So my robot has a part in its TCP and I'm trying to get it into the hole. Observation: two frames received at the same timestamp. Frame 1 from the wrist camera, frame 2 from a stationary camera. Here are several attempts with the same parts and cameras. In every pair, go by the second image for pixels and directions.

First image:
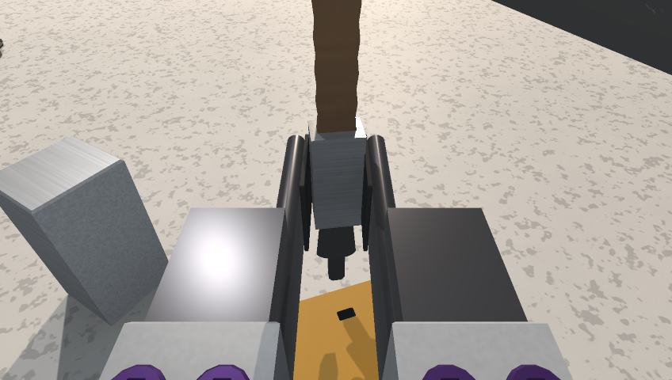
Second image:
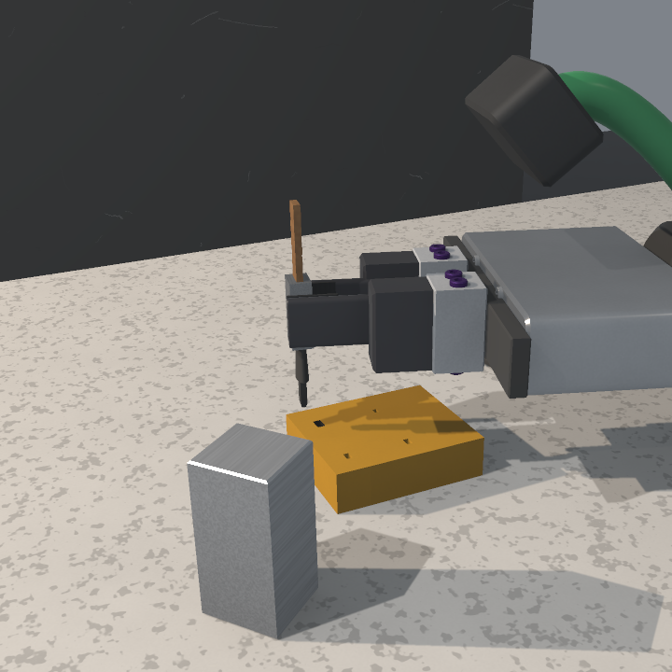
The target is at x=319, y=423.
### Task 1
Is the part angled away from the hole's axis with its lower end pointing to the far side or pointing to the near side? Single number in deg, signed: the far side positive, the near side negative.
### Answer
0
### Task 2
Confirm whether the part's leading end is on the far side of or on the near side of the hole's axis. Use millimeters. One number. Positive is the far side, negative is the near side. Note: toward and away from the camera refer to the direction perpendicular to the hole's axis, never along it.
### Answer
-3
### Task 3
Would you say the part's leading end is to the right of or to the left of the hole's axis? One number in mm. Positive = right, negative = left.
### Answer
-5
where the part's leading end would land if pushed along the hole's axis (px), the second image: x=304, y=428
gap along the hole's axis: 9 mm

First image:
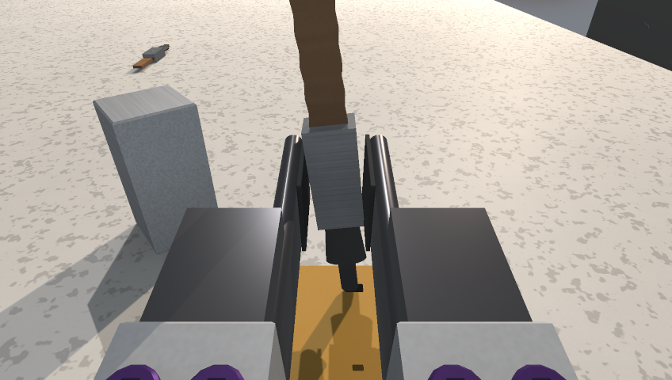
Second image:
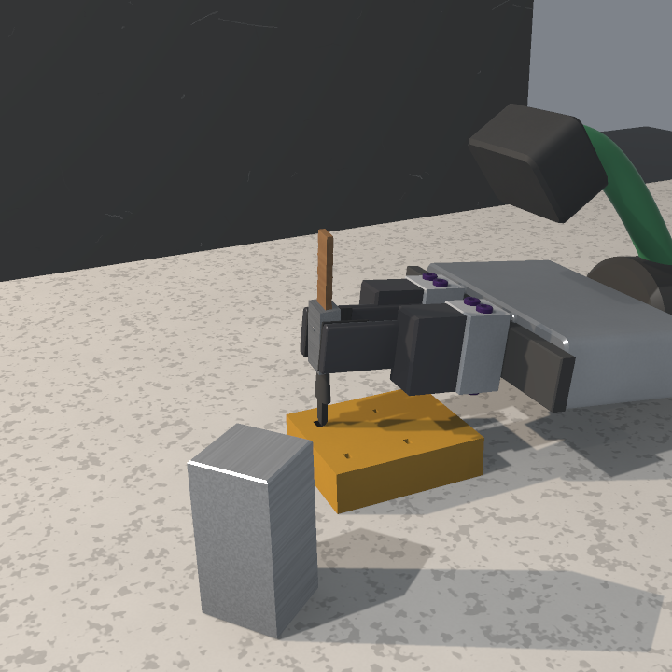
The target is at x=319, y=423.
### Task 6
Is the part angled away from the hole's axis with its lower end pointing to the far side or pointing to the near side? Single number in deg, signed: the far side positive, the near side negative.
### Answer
6
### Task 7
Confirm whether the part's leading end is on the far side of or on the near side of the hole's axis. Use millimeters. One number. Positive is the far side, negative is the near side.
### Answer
-1
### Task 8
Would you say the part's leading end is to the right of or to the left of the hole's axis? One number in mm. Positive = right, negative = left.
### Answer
1
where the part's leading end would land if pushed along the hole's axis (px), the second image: x=322, y=424
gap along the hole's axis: 1 mm

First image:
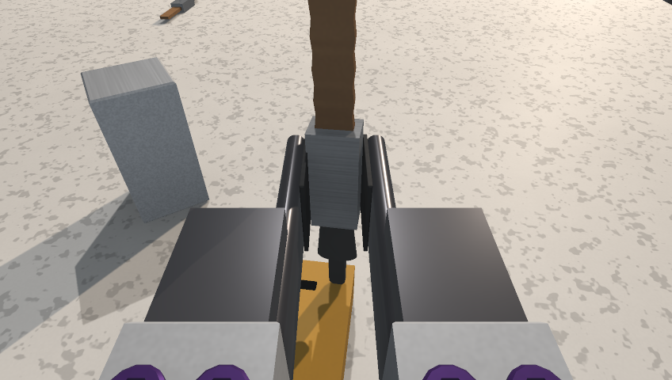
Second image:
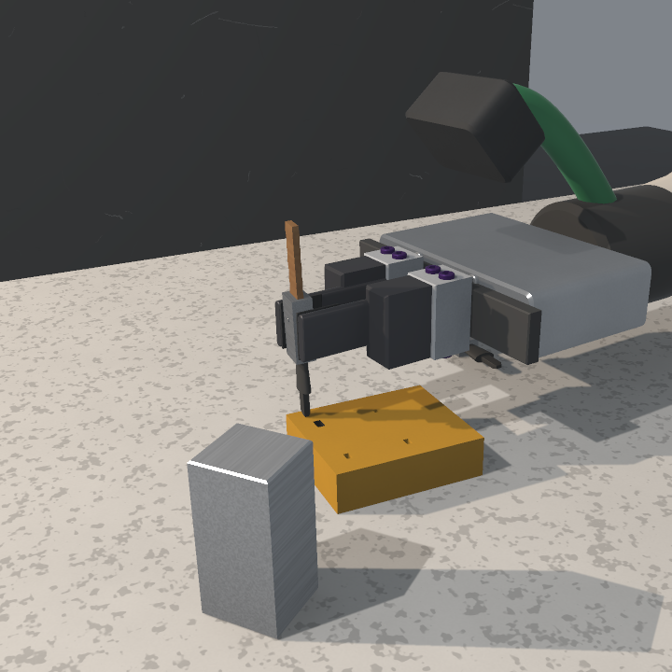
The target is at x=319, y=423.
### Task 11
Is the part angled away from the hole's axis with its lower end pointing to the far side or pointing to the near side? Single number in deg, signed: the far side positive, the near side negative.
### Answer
2
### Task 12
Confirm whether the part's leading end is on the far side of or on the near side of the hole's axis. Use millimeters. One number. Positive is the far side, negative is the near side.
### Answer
7
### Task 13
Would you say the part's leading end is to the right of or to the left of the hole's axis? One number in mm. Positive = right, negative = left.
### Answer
-5
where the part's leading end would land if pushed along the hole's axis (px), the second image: x=305, y=415
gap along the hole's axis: 0 mm

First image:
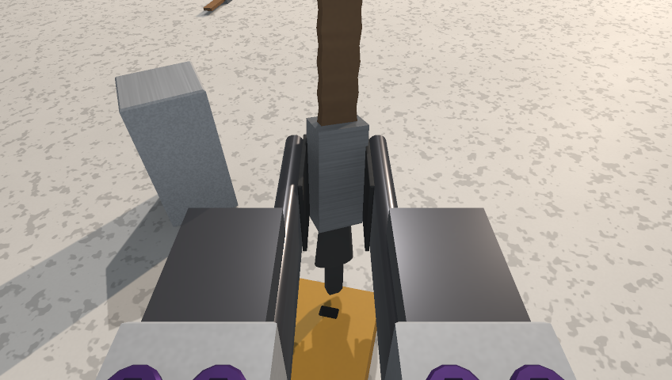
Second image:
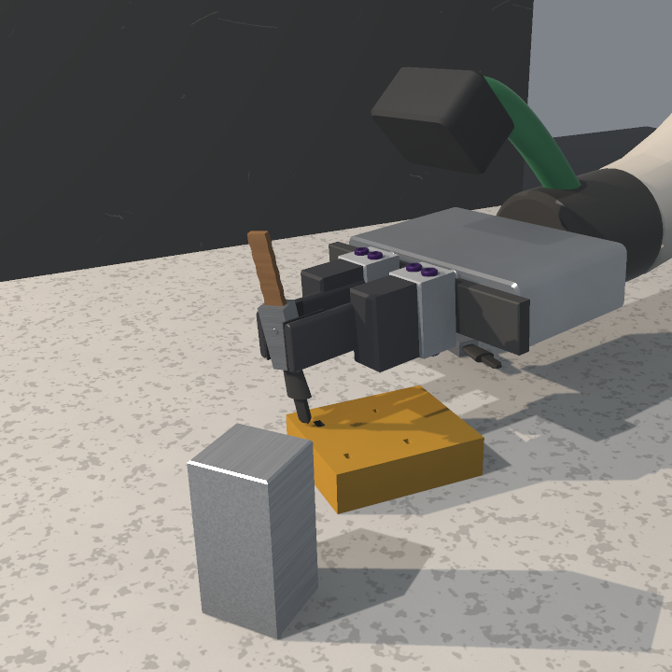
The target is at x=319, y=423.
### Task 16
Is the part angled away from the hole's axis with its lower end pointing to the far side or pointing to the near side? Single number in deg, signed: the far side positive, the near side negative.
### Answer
4
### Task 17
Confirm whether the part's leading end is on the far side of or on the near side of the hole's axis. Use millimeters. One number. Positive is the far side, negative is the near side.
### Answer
-2
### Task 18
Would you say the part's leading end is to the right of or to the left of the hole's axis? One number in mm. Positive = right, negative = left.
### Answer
-5
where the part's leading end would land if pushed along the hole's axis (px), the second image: x=306, y=426
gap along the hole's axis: 2 mm

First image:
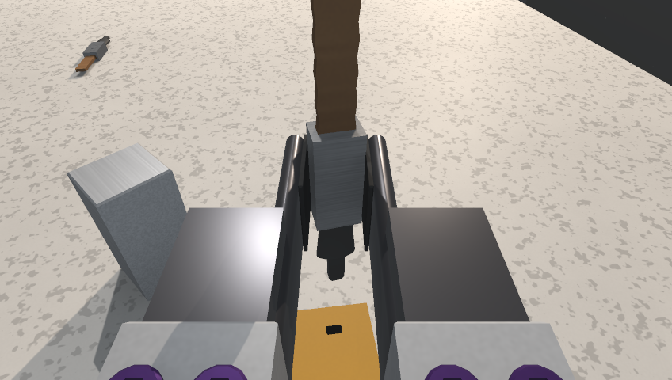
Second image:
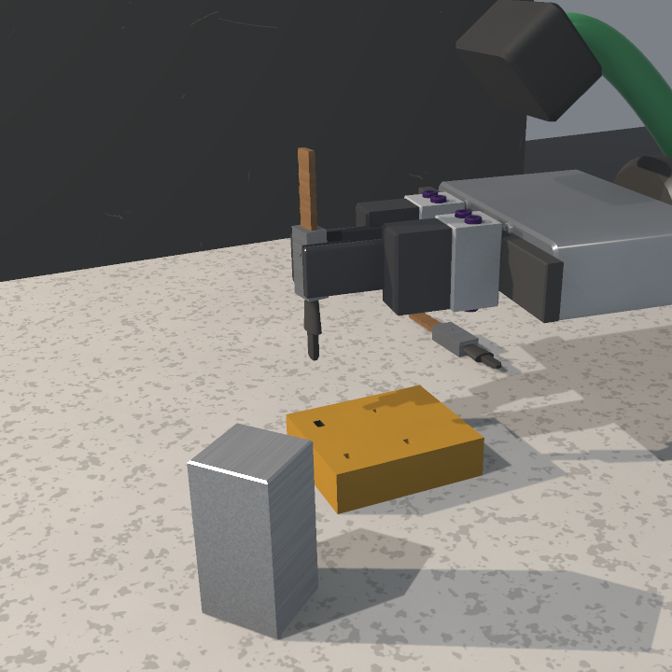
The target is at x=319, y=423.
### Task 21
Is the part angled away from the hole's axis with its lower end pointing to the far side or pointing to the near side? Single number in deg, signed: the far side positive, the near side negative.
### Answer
0
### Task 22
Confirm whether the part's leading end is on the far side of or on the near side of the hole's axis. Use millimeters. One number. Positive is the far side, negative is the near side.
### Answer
0
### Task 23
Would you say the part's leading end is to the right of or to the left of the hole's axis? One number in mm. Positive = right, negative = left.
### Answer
-1
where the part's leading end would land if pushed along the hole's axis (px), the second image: x=316, y=423
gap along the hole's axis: 26 mm

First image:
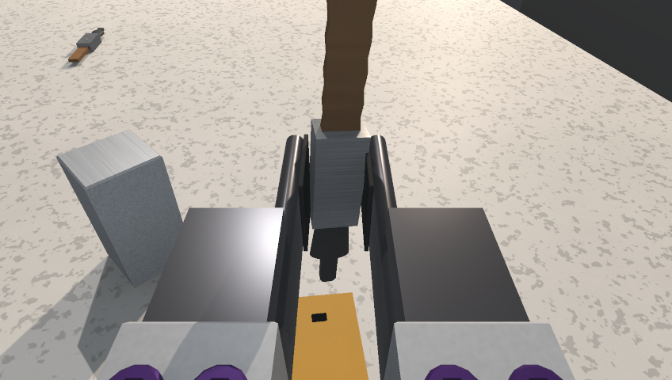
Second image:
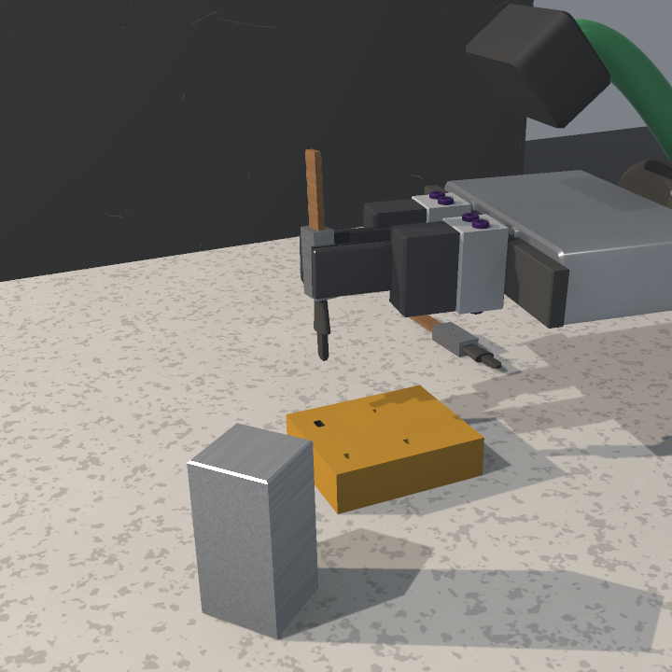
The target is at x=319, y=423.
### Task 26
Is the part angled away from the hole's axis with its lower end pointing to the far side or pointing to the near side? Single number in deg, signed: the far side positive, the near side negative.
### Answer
-2
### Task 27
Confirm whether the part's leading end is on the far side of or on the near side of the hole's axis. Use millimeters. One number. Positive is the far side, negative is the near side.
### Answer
3
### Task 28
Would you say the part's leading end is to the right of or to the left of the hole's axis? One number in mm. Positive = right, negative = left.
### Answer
2
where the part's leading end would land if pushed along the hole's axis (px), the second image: x=325, y=419
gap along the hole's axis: 24 mm
